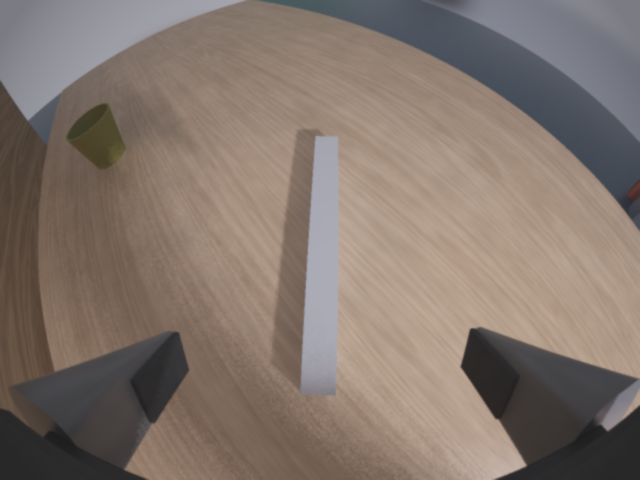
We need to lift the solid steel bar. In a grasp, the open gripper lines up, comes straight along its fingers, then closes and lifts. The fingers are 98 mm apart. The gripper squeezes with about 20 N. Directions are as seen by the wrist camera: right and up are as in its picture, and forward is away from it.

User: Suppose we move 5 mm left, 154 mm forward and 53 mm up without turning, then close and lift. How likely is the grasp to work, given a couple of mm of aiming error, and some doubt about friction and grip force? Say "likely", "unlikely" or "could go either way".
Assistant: could go either way

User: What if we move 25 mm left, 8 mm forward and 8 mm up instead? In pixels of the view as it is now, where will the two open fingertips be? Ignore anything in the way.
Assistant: [140, 318] and [394, 327]

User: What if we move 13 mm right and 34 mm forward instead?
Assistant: [243, 326] and [453, 319]

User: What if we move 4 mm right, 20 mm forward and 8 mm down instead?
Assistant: [215, 352] and [447, 347]
